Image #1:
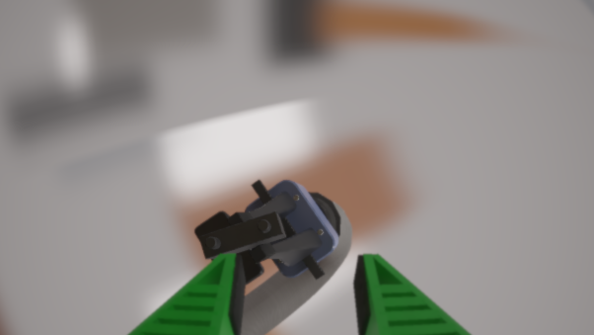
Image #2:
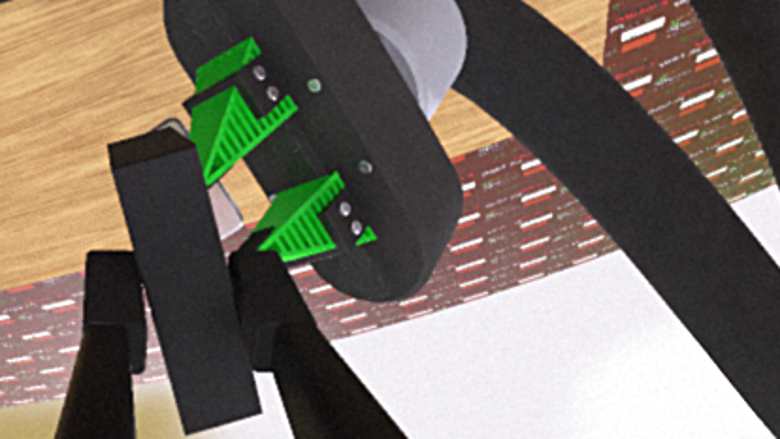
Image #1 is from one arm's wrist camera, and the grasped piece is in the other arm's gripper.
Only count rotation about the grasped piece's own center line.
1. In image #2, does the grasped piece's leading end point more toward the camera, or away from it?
away

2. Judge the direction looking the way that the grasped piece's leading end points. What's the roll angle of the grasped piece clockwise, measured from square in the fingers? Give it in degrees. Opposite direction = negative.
-16

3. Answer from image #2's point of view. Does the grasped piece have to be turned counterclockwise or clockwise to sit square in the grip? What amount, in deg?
clockwise, 16°

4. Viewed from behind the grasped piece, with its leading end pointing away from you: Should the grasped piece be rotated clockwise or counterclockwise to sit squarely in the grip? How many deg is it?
clockwise, 16°
